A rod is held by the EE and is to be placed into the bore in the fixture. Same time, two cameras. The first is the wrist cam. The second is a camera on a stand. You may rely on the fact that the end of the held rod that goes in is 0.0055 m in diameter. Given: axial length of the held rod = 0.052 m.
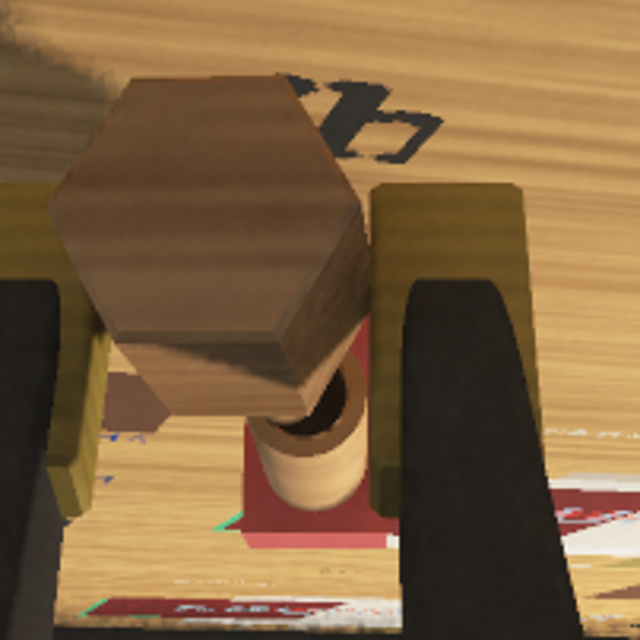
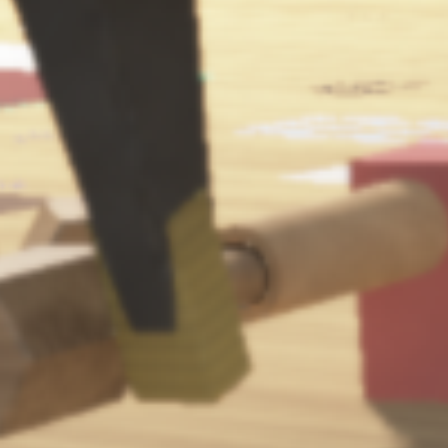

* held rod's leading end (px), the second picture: (242, 277)
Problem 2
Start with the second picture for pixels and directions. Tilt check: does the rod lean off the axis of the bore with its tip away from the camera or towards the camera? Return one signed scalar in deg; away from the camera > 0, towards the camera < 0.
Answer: 3
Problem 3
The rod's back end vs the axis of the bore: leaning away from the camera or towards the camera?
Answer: towards
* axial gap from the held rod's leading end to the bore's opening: 2 mm
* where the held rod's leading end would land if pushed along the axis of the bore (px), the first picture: (286, 394)
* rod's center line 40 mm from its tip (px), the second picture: (24, 339)
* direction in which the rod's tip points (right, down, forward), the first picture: [0.04, 0.44, 0.90]
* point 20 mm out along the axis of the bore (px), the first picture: (295, 337)
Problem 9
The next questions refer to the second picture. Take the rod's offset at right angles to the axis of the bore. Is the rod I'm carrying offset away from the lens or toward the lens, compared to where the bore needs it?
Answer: It's offset toward the lens.
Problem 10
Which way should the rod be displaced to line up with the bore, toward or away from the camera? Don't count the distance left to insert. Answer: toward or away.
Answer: away
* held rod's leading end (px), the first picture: (286, 390)
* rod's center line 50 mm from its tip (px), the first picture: (205, 212)
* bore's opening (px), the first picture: (304, 393)
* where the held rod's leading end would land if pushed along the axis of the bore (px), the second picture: (250, 274)
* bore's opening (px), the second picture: (238, 275)
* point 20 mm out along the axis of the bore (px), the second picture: (125, 306)
